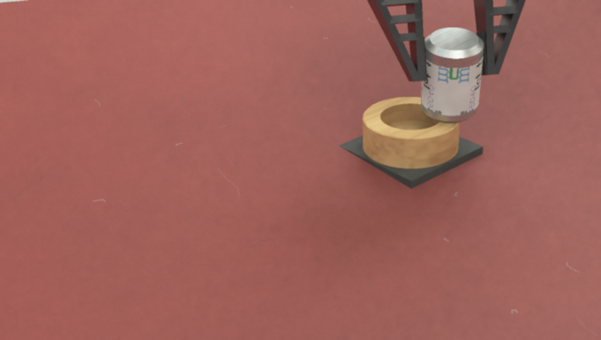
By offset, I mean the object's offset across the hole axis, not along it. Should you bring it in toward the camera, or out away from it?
In toward the camera
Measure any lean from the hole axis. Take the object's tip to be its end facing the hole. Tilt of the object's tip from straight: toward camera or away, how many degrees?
Away, 7°
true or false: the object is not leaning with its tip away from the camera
false
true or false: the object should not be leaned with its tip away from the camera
true
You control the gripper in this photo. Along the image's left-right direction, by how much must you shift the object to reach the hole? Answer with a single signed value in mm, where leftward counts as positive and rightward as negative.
+14.3 mm
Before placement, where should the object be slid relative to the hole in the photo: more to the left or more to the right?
It should be slid more to the left.
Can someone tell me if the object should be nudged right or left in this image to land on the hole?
It should be nudged left.
